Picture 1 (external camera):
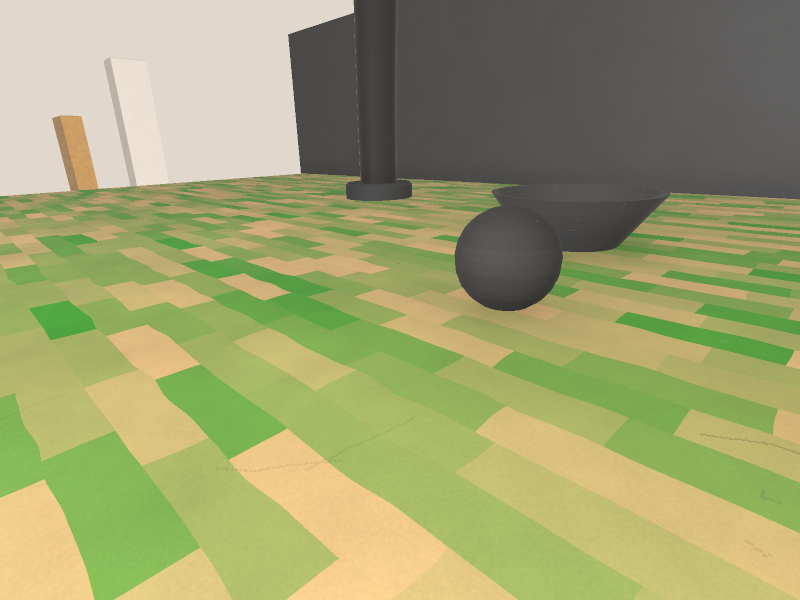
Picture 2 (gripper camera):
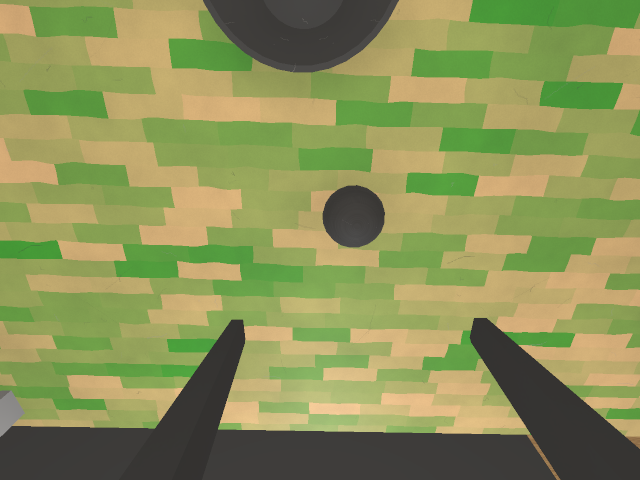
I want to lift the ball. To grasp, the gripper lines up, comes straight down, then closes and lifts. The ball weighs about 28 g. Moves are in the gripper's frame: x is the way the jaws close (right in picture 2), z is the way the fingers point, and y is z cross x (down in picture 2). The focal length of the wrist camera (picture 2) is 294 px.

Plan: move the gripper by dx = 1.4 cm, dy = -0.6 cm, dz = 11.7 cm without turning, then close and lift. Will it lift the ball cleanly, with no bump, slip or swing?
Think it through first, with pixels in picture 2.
Open fingertips: (301, 215) and (412, 215)
Their height above the table: 2.7 cm
Way in: clear.
The fingers overlap it by 1.8 cm from their tips.
Width at the pads: 4.3 cm
Once gripped, the pads press on it about 10° from head-on.
Weight: about 28 g
Center of mass: (353, 216), 0.2 cm horizontally from the middle of where it's gripped
The pads can hold that.
Answer: Yes.

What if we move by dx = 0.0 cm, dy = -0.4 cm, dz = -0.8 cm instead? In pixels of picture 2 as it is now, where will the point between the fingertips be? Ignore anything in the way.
(361, 333)

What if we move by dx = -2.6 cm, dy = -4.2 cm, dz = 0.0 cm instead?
(274, 211)

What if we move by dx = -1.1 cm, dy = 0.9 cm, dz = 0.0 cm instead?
(325, 348)

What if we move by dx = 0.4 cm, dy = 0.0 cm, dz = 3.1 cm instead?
(357, 283)

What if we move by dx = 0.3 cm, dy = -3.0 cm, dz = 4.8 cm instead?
(354, 208)

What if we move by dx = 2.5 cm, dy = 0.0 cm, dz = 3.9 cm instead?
(401, 275)

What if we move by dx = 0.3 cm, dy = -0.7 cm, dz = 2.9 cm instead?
(357, 272)

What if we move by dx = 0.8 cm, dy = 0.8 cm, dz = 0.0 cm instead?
(378, 347)
